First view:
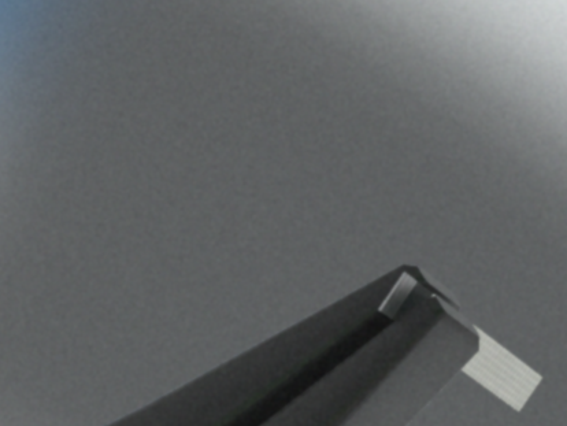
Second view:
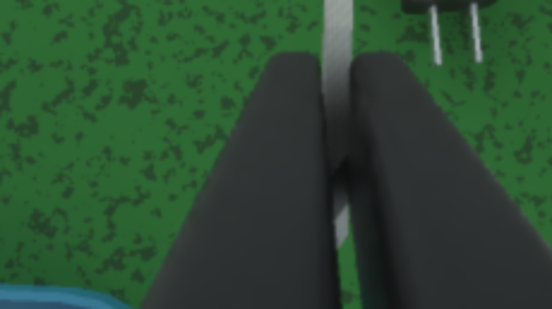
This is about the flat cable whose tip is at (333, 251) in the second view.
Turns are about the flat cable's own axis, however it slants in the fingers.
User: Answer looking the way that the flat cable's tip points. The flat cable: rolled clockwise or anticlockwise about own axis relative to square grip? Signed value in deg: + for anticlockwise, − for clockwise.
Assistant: -22

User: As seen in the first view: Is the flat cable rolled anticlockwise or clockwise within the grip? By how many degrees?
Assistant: Anticlockwise, 22°
